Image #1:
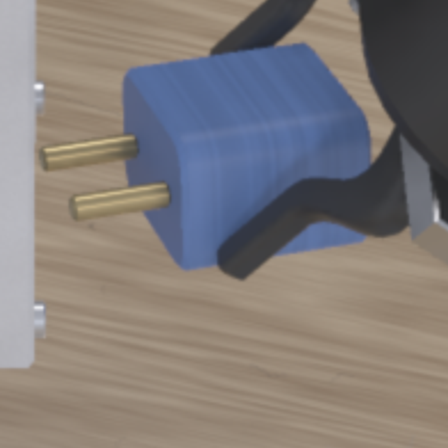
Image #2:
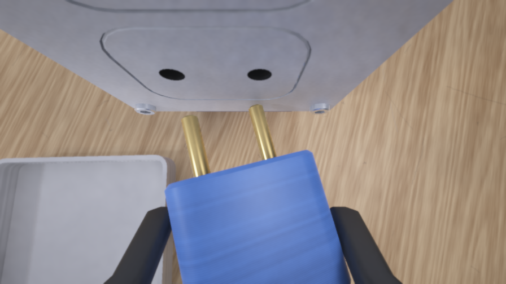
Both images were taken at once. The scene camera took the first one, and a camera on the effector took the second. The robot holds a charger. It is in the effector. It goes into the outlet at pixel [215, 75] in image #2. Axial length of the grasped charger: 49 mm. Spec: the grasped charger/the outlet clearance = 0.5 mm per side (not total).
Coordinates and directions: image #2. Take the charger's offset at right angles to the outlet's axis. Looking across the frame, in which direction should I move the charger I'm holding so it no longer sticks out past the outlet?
To the left.
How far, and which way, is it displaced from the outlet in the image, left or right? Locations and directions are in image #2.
2.2 mm right
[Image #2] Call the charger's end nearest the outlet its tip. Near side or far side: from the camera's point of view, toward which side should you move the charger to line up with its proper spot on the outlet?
Near side
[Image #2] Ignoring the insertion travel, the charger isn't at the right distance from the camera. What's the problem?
It's too far from the camera.
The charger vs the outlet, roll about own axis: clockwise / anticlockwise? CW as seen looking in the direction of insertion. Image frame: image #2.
Clockwise
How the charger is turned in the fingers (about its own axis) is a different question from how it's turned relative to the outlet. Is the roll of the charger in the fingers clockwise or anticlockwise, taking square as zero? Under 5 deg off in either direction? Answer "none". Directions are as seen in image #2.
Clockwise
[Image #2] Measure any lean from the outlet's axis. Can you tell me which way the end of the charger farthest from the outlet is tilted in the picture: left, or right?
Right
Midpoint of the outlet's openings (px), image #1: [34, 118]
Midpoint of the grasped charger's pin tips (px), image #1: [56, 183]
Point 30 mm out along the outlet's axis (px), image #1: [219, 118]
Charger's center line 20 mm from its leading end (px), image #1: [172, 166]
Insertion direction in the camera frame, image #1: [-1.00, 0.00, -0.05]
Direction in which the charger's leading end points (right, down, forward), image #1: [-0.96, 0.17, -0.24]
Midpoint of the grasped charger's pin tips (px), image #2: [223, 111]
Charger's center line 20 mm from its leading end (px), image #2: [241, 181]
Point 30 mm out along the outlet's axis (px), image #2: [211, 218]
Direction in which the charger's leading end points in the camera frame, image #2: [-0.25, -0.96, 0.14]
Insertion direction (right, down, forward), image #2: [0.00, -0.99, 0.17]
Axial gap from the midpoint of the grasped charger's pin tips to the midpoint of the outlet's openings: 3.6 mm
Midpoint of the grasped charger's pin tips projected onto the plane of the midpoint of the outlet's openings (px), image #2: [224, 99]
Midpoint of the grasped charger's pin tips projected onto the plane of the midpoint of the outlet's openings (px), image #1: [34, 183]
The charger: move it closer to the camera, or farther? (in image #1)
Closer
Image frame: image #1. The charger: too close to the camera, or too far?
Too far
